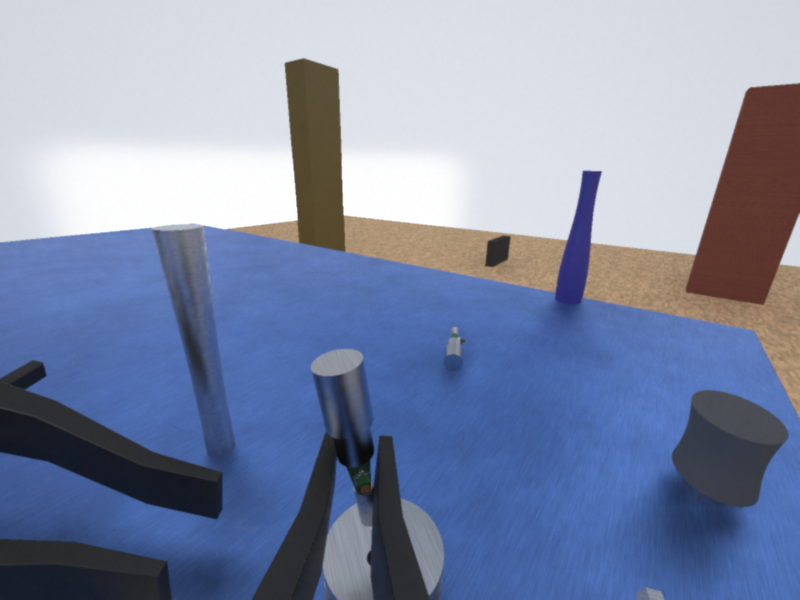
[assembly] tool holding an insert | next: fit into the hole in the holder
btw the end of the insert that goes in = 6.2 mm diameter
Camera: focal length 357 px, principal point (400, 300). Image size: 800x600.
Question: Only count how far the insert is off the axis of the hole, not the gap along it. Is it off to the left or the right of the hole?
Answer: left

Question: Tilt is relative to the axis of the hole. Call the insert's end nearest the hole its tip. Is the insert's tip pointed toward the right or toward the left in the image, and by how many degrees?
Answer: Toward the right, 8°

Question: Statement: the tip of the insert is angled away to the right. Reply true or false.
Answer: true
